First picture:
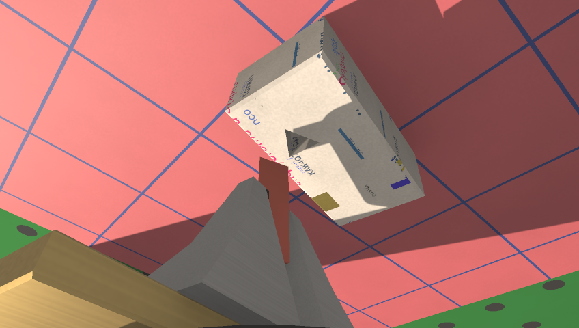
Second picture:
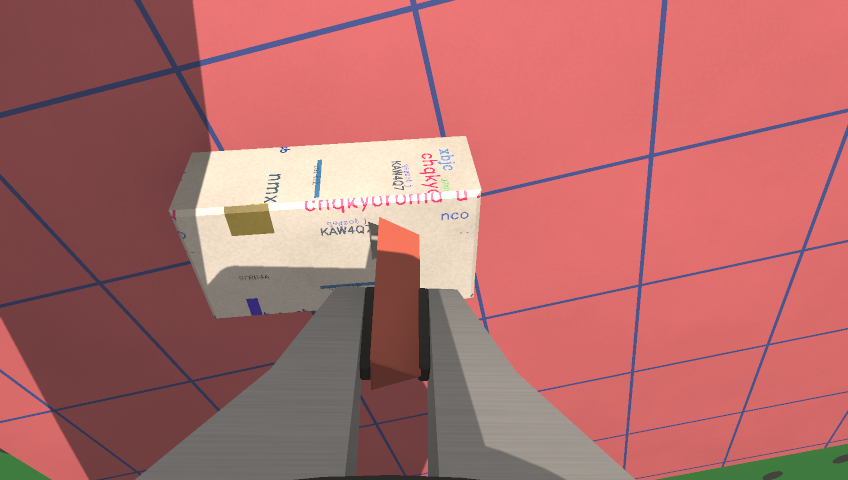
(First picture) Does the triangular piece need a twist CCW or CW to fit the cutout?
It needs a 4° twist CCW.
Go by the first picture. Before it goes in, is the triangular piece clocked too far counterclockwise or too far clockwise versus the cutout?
clockwise
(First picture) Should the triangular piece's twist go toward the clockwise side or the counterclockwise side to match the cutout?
counterclockwise
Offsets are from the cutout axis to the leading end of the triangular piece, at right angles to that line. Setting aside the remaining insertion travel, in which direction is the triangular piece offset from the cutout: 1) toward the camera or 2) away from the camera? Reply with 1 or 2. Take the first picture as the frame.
2
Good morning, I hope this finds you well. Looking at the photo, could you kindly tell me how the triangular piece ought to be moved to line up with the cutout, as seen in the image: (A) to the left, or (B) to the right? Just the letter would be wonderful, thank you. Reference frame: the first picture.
B
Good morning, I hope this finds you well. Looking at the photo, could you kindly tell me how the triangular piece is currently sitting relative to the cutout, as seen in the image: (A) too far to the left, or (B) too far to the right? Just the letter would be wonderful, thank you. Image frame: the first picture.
A
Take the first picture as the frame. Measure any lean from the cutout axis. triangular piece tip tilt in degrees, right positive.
-6
